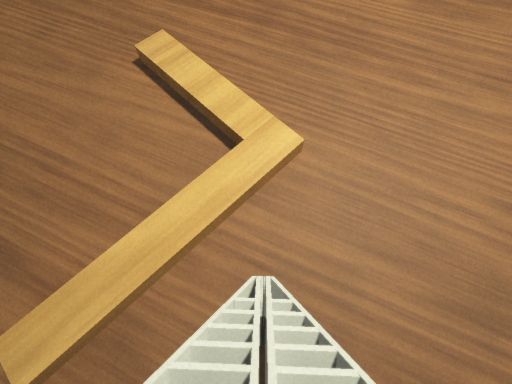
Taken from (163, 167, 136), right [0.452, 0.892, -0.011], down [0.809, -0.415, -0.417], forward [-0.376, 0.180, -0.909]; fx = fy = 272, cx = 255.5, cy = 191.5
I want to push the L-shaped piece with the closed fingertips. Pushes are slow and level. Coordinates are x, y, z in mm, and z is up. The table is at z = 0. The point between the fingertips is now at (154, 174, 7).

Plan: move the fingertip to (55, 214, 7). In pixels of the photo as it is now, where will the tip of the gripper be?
(245, 104)

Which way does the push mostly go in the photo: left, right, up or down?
up

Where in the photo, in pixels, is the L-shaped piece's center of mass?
(186, 163)

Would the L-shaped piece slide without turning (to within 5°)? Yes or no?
No

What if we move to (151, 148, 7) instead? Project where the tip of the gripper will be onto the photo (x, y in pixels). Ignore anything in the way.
(206, 310)

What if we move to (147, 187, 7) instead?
(281, 261)

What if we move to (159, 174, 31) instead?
(270, 295)

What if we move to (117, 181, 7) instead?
(241, 213)
